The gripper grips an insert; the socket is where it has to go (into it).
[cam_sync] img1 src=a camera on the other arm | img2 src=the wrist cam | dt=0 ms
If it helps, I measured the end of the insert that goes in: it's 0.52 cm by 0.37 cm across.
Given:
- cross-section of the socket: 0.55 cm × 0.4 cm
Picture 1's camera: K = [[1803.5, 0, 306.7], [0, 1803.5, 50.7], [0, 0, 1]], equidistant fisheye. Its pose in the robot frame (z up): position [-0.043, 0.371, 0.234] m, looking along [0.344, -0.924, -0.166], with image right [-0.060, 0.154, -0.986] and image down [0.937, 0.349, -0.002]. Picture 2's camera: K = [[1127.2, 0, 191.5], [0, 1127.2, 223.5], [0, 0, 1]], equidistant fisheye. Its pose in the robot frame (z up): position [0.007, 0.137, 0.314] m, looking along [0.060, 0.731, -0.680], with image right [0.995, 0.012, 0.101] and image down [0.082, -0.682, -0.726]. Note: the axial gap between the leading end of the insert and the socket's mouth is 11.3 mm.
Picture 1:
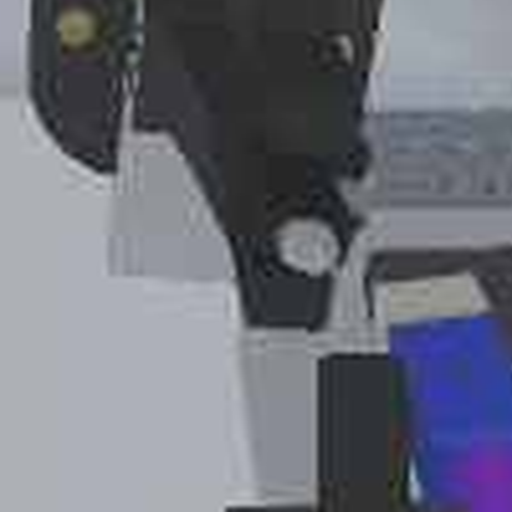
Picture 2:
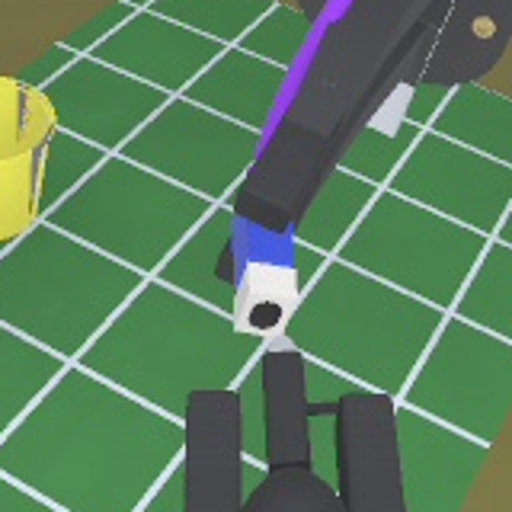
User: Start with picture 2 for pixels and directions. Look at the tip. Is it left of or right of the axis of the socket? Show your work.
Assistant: Tip at (281, 342), socket at (265, 315)
Gap along the axis ≈ 11.3 mm
Pushed straight in, it lands at (278, 278)
Its miss has a component of 14.9 px right
Scale that way ≈ 7.3 px/mm
Offset = 14.9 / 7.3 = 2.0 mm
Answer: right
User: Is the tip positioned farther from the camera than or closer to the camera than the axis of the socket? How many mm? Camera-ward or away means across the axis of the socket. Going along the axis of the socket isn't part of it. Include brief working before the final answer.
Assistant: Picture 2: tip at (281, 342), socket at (265, 315)
Picture 1: tip at (314, 262), socket at (424, 315)
Let g be the gap along the axis, d the offset away from picture 2's camera, and s the offset to the right in picture 2
s ≈ 2.0 mm
In picture 2 it looks 3.6 mm out along the axis: 0.75 g + 0.66 d - 0.01 s = 3.6
In picture 1 it looks 8.0 mm out along the axis: 0.52 g - 0.49 d - 0.71 s = 8.0
Solving: g = 11.2 mm, d = -7.3 mm
Answer: closer, 7.3 mm
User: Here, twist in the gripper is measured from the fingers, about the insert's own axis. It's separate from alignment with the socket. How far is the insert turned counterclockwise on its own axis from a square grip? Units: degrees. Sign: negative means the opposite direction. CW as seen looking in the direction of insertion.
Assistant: 9
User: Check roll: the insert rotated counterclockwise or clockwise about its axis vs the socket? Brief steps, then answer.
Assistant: Across its tip, its midline runs from (273, 343) to (290, 342)
Matched to the socket, that would run from (273, 341) to (290, 344)
So it's rolled about 20° counterclockwise
Answer: counterclockwise
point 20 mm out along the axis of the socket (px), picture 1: (382, 212)
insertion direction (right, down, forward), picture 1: [0.13, 0.35, -0.93]
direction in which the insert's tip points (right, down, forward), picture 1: [0.14, 0.34, -0.93]
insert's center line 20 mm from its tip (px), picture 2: (290, 474)
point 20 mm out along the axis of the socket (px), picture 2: (269, 433)
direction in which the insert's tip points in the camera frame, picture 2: [0.00, -0.70, 0.72]
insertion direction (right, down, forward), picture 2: [0.01, -0.70, 0.72]
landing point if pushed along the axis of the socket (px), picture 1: (332, 323)
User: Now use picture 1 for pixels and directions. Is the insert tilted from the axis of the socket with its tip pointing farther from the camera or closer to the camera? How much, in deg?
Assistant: closer, 1°
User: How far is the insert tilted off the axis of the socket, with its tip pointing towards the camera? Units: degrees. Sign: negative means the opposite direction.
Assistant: 1
